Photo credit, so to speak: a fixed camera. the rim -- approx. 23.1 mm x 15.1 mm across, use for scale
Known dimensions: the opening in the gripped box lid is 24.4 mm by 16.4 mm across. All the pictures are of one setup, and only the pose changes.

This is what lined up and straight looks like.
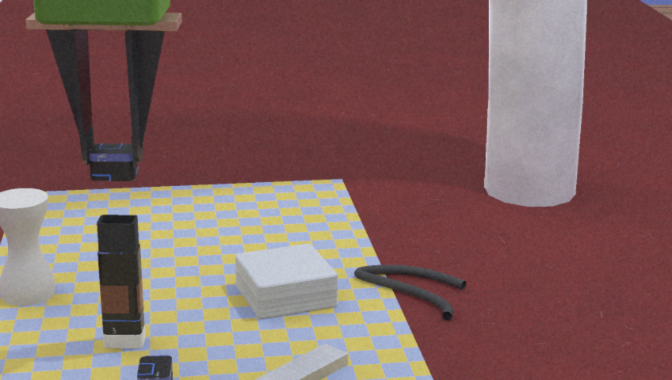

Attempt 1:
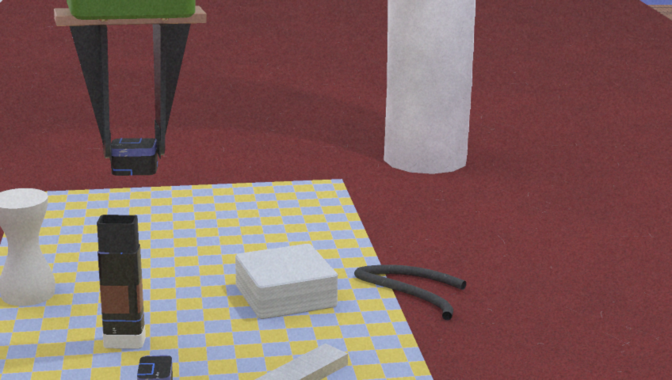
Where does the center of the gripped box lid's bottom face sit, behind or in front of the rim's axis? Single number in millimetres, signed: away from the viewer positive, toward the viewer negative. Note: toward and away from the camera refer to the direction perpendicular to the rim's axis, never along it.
4.2
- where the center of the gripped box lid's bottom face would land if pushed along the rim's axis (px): [137, 215]

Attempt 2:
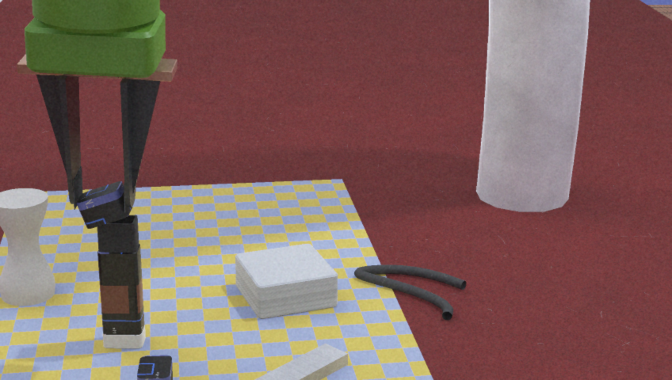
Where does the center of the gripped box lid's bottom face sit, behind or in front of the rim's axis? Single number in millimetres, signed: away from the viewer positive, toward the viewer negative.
-18.0
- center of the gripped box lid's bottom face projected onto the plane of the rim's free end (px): [111, 231]

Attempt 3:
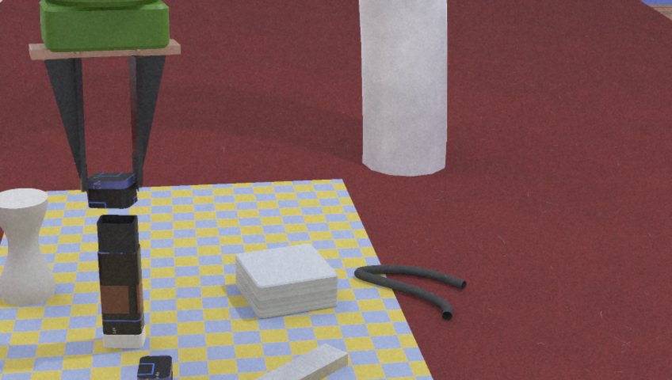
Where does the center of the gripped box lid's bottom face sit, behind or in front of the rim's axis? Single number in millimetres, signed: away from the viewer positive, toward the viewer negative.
-0.7
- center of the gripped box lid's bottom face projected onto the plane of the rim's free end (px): [114, 220]

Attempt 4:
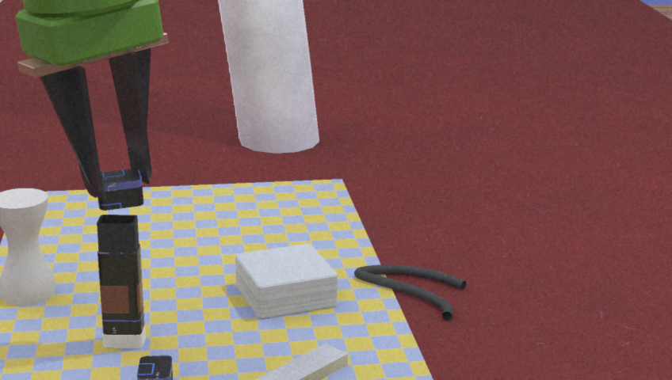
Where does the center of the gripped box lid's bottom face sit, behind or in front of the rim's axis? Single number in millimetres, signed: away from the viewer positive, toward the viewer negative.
0.8
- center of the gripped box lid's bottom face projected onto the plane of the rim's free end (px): [121, 218]

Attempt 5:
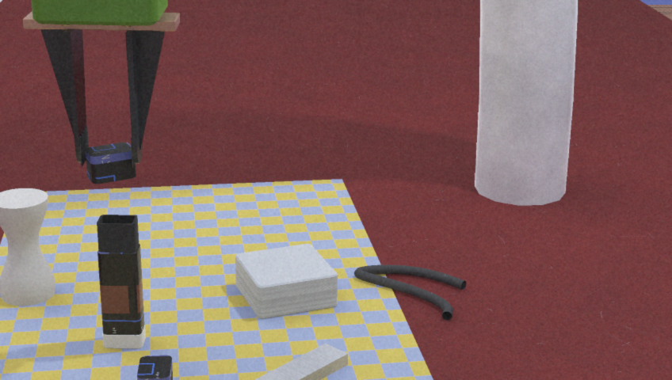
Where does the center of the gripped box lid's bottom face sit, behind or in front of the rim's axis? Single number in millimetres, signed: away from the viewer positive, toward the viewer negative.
-3.5
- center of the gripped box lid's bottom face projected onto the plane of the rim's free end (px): [114, 221]

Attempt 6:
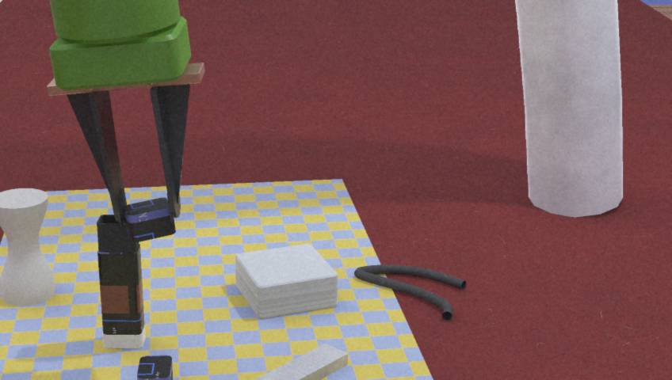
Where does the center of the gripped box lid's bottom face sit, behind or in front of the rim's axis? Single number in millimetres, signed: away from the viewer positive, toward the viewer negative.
-28.7
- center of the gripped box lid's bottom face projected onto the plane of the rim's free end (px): [151, 235]

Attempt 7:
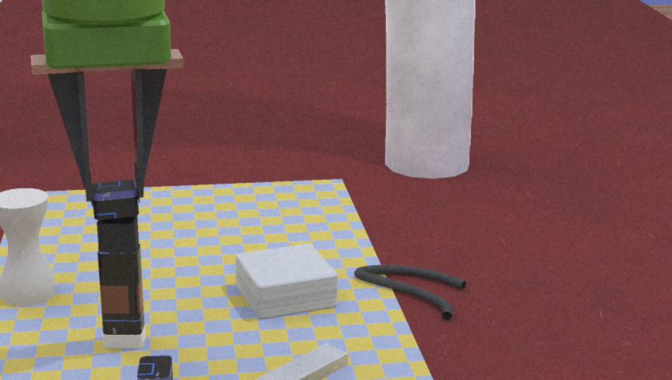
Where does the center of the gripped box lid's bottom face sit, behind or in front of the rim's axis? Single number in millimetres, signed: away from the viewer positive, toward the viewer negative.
-2.4
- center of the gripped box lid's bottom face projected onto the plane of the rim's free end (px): [116, 220]
